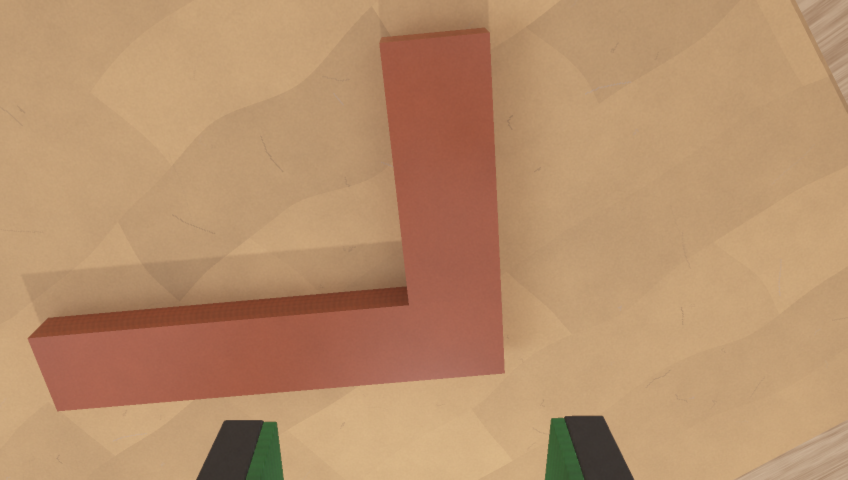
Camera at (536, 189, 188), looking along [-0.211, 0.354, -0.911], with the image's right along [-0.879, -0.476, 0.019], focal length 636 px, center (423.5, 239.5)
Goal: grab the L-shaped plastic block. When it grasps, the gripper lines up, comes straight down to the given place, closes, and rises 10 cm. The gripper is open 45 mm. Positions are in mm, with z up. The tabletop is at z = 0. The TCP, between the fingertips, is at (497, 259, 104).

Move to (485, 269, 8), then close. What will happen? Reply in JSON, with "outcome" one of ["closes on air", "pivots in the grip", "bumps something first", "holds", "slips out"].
{"outcome": "bumps something first"}
